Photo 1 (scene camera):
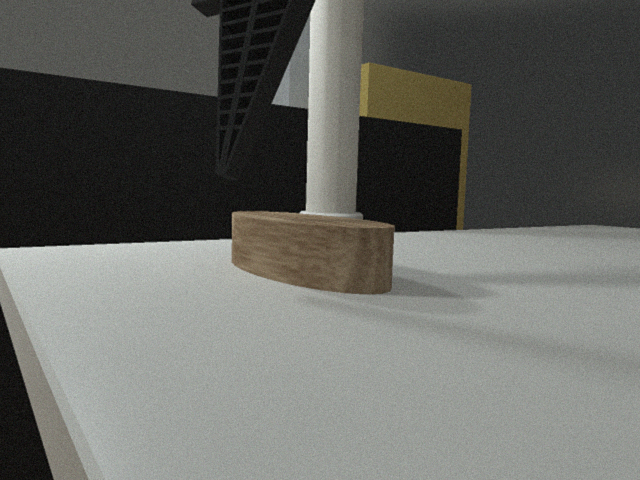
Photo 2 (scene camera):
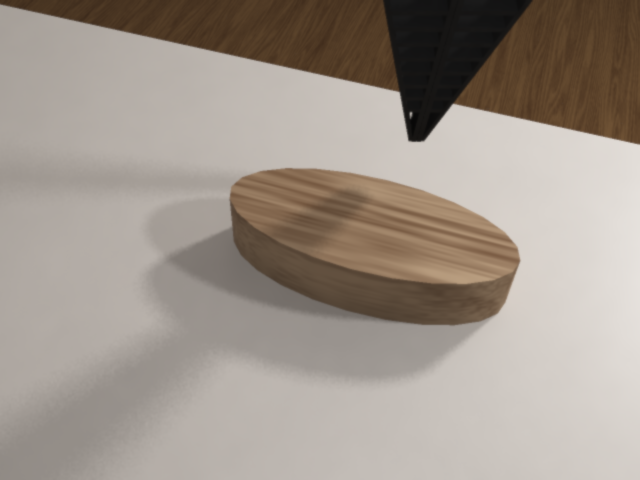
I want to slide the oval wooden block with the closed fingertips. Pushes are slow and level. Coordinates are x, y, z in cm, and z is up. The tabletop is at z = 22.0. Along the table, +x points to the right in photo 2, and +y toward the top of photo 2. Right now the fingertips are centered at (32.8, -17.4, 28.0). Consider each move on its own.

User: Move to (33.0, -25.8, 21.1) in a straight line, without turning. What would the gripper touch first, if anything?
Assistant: The oval wooden block

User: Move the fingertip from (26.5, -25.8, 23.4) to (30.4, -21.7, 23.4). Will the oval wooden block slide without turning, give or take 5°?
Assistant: Yes
